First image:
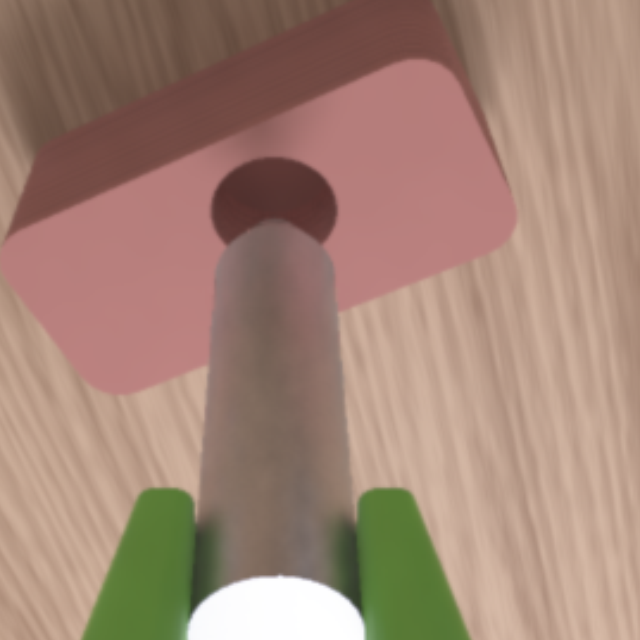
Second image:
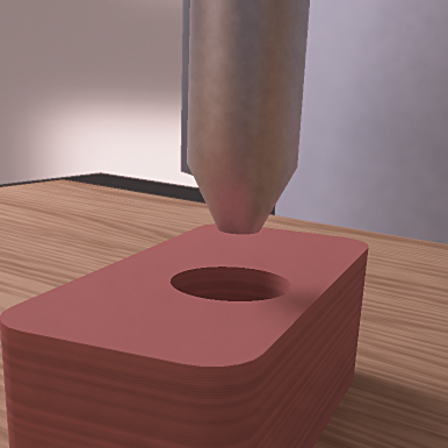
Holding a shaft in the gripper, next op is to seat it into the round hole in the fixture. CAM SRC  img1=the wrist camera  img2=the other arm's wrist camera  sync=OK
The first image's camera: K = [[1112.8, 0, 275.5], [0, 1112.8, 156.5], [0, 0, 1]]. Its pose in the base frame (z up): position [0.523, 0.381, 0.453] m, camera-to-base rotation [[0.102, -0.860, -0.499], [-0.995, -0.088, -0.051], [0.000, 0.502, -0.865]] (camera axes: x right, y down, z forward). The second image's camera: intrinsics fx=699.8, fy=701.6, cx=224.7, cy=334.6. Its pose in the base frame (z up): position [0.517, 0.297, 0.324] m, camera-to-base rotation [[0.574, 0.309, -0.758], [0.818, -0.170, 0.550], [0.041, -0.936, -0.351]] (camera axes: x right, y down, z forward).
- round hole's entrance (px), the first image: [274, 211]
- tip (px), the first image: [274, 236]
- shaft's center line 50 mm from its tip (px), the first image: [275, 453]
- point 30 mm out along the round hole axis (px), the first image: [273, 317]
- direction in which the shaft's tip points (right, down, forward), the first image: [0.00, -0.50, 0.87]
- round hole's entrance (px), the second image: [231, 282]
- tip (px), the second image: [238, 229]
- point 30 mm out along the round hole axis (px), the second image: [238, 112]
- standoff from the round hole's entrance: 10.2 mm
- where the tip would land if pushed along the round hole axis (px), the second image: [236, 284]
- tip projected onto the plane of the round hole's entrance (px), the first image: [274, 204]
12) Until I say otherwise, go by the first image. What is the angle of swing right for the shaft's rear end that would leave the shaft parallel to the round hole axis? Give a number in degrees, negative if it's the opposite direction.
0
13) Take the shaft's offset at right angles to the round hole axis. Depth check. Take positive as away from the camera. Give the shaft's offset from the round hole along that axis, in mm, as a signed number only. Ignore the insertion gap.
-1.6
